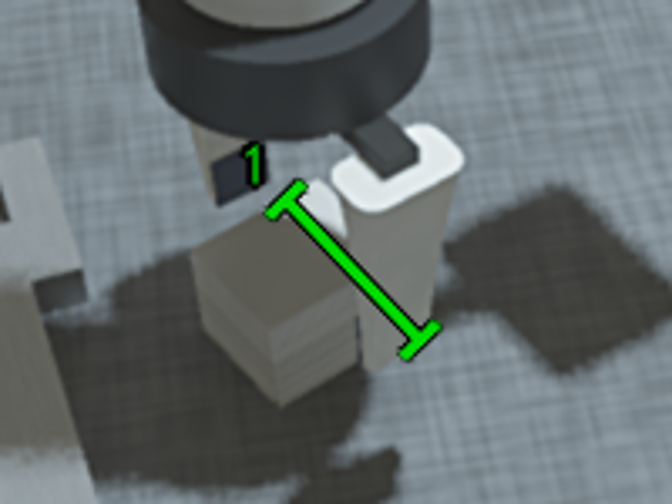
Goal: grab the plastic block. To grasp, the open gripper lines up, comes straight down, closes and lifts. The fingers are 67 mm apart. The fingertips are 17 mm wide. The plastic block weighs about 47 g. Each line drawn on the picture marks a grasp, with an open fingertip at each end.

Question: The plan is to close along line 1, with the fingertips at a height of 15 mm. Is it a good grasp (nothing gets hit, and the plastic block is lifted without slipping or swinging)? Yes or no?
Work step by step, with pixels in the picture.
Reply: Open fingertips: (285, 200) and (420, 340)
Way in: clear.
The fingers overlap it by 18 mm from their tips.
Width at the pads: 37 mm
Once gripped, the pads press on it head-on.
Weight: about 47 g
Center of mass: (298, 292), 18 mm horizontally from the middle of where it's gripped
The pads can hold that.
Answer: Yes
